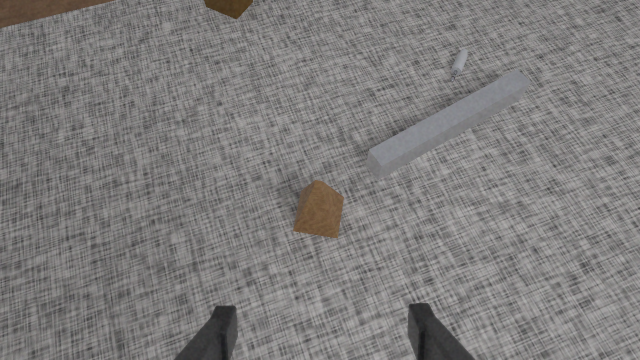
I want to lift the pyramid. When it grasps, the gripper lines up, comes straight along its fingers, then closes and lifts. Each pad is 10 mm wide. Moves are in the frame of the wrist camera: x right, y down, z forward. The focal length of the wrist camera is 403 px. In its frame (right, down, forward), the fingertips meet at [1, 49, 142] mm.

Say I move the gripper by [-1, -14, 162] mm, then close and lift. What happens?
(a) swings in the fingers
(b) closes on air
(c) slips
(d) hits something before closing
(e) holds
c
